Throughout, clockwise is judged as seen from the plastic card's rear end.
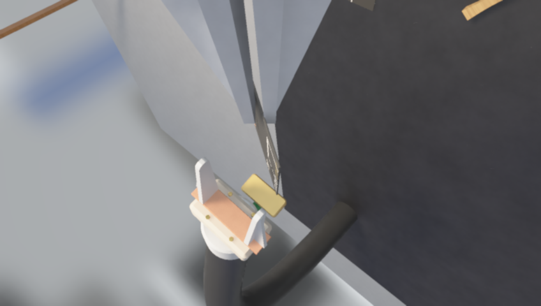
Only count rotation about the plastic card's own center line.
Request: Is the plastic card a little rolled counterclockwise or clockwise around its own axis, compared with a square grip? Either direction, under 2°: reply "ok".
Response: Counterclockwise
